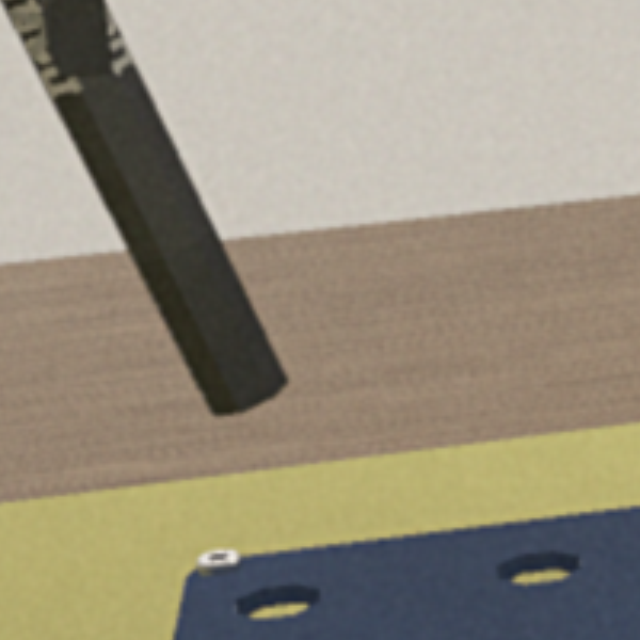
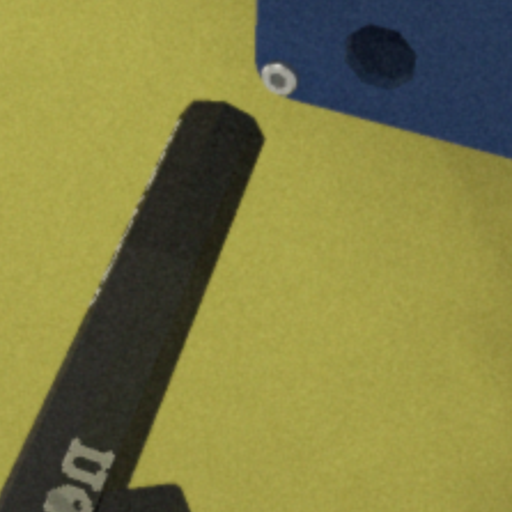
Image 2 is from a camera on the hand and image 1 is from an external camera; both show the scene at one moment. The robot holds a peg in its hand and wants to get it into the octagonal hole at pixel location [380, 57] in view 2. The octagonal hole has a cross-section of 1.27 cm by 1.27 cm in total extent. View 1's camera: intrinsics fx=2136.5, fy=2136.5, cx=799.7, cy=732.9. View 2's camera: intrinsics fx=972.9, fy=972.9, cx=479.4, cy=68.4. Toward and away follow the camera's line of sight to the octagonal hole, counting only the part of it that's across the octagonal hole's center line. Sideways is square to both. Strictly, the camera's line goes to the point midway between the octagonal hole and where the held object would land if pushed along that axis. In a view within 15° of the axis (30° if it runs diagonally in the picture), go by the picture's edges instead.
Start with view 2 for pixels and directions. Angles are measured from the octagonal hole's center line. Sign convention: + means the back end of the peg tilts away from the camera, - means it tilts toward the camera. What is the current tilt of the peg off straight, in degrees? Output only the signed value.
+12
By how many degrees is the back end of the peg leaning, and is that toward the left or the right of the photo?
10°, toward the right.
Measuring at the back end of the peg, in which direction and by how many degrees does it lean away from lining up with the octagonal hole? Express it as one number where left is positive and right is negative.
-10°
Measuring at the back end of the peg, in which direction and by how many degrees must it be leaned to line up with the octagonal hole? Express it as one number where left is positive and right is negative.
+10°
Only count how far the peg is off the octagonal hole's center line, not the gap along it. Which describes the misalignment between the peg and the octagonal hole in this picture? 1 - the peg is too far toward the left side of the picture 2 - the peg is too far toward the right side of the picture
1
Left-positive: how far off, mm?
15 mm
